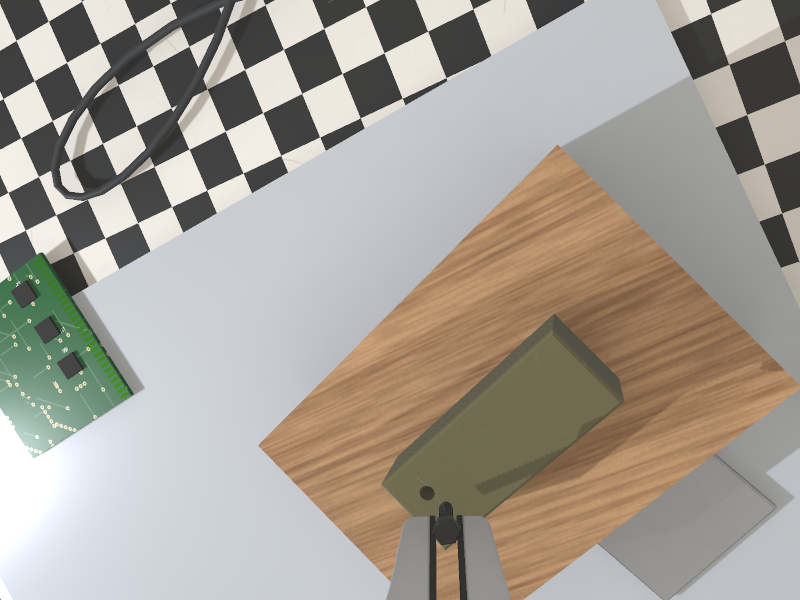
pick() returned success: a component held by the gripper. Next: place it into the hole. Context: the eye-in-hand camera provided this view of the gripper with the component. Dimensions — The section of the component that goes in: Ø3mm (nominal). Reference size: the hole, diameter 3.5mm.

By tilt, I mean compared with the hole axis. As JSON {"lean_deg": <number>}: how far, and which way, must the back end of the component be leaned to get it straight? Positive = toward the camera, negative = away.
{"lean_deg": -17}
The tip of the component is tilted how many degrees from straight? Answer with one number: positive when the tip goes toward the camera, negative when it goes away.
-17°
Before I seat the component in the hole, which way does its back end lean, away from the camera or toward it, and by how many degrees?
Toward the camera, by 17 degrees.
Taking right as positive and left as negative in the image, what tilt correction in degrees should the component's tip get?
4°
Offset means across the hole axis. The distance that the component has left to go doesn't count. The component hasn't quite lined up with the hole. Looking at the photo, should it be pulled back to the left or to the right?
It should be pulled back to the left.
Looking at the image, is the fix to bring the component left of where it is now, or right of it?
The fix is to bring it left.
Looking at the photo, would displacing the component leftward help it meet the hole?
Yes
